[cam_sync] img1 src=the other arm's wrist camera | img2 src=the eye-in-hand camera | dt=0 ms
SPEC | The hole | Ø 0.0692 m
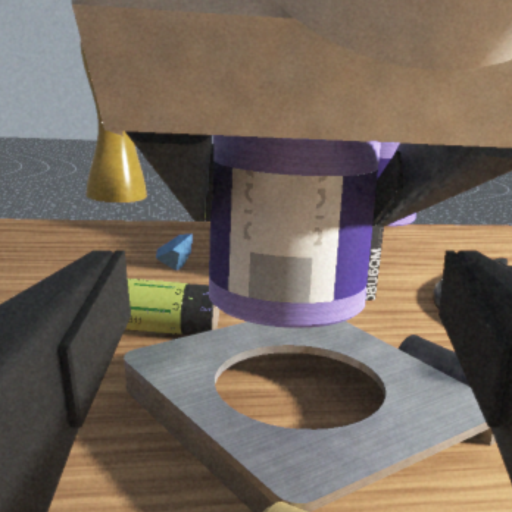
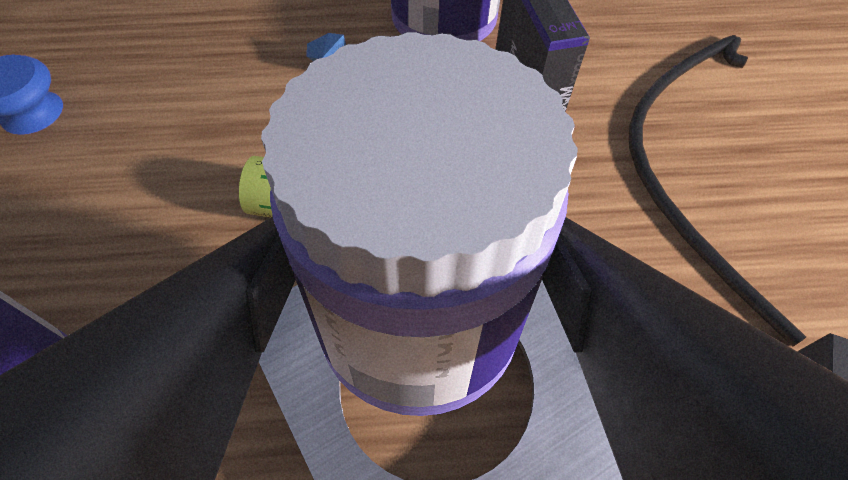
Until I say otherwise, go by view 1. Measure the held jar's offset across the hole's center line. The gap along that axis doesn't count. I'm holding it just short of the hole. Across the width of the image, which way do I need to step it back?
To the right.
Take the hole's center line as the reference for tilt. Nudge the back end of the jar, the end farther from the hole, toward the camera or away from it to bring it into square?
Toward the camera
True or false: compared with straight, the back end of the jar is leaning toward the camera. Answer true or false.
false
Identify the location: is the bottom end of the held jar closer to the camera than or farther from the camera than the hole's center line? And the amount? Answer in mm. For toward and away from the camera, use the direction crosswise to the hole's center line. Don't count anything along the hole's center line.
9.3 mm farther
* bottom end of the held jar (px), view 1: (286, 301)
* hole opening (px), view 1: (300, 382)
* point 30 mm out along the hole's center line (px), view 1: (306, 314)
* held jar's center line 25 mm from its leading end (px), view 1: (290, 240)
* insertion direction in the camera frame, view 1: [-0.07, 0.93, 0.36]
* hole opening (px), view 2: (436, 380)
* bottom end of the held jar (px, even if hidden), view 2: (418, 318)
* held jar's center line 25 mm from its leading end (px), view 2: (418, 278)
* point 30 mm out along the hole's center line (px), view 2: (439, 351)
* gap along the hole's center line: 31.3 mm
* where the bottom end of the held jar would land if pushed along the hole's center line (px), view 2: (418, 351)
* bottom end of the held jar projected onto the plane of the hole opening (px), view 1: (281, 370)
